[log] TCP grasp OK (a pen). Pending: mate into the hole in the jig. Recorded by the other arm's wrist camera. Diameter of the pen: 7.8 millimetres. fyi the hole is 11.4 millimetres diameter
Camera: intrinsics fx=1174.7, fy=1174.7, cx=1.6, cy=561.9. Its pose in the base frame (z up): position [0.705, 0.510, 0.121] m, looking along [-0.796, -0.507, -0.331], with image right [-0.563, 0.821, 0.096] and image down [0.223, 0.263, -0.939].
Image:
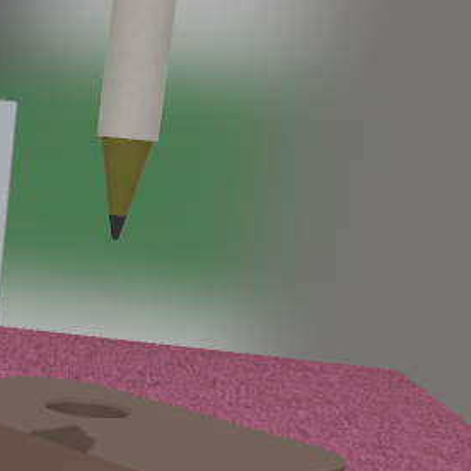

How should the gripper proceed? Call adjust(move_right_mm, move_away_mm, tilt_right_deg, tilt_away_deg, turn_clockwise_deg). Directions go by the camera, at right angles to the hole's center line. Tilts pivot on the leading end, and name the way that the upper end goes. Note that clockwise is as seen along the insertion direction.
adjust(-0.9, 0.2, 0, 0, 0)

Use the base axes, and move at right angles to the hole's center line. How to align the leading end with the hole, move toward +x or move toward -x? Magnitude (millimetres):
+x, 0.2 mm

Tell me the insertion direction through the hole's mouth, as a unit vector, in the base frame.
[0.00, 0.00, -1.00]

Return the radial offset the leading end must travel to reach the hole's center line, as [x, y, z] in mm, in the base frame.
[0.2, -0.9, 0.0]
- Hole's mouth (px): [87, 407]
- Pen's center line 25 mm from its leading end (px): [140, 30]
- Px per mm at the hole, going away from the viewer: 1.5
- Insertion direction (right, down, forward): [-0.10, 0.94, 0.33]
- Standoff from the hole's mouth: 22.4 mm
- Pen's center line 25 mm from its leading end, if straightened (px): [140, 30]
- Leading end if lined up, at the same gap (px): [108, 238]
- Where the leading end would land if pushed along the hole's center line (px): [93, 408]
